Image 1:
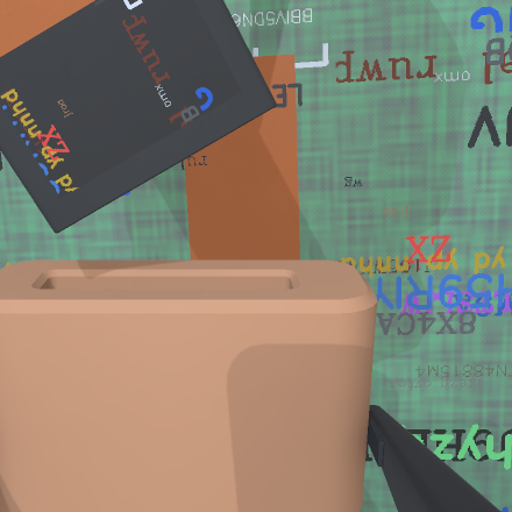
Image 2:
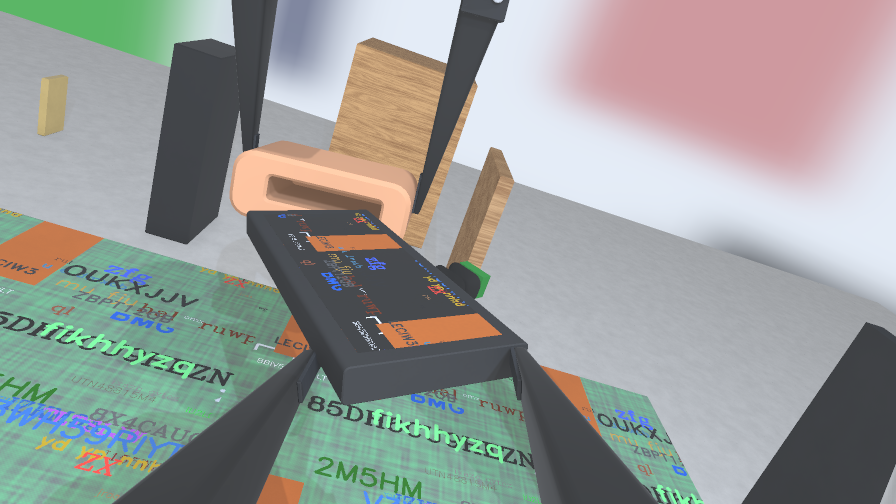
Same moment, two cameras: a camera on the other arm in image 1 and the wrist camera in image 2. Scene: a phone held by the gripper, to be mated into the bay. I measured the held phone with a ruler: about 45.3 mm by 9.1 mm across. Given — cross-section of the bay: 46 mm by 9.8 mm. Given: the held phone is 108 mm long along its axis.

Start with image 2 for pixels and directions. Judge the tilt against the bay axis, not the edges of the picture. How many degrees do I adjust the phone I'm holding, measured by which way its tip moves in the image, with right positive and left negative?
28°
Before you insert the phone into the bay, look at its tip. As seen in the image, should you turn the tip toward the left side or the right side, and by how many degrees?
The right side, 28 degrees
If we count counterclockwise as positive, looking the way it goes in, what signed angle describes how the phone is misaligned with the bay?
7°
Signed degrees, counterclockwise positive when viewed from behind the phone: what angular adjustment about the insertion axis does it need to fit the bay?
-7
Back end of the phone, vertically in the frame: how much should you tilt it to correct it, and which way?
7°, up
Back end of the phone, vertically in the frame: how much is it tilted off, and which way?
7°, down
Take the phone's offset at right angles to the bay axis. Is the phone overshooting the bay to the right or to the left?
left
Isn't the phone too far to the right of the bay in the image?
No
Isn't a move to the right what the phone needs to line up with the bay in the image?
Yes
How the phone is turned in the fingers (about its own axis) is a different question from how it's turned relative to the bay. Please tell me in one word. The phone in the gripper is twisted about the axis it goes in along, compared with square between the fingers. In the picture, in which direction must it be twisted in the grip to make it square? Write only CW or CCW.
CCW
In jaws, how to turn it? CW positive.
-10°
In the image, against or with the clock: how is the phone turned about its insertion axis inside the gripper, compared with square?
with the clock
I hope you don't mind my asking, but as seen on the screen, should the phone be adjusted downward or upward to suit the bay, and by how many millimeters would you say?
Upward, 4 mm
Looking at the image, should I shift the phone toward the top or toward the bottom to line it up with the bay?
Shift it toward the top of the image.
